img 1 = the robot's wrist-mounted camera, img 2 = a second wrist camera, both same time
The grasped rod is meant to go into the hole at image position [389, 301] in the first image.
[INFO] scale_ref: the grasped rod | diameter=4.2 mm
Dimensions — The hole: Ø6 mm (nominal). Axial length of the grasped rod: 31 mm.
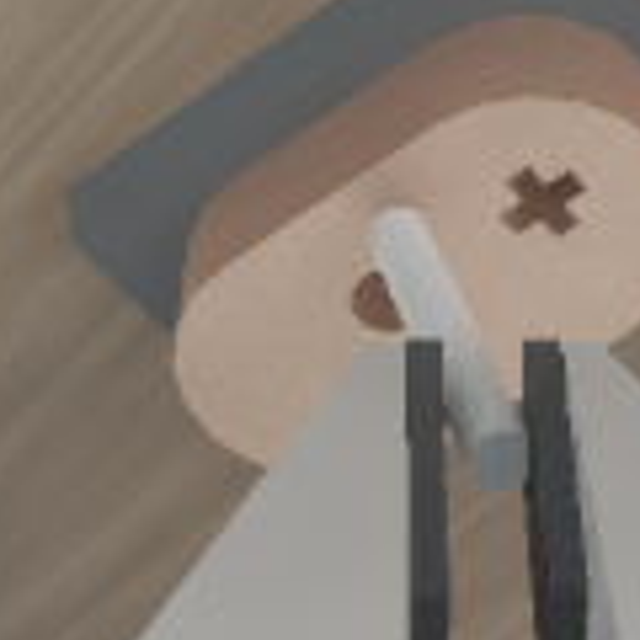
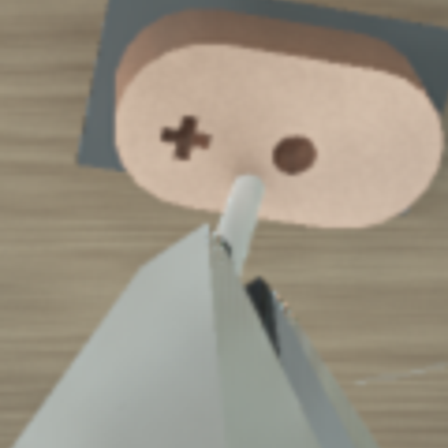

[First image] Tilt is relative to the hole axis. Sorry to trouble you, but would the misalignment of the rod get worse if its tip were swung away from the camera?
Yes
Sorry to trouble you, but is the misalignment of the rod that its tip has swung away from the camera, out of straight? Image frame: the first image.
Yes
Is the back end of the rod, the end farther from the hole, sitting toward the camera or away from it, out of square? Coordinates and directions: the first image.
Toward the camera
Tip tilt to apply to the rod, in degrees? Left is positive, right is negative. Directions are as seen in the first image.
-11°
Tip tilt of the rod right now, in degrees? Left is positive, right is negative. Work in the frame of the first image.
+11°
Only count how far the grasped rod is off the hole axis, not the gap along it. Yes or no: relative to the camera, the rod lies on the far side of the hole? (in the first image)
No
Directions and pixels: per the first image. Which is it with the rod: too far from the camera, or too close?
Too close to the camera, 7.3 mm.
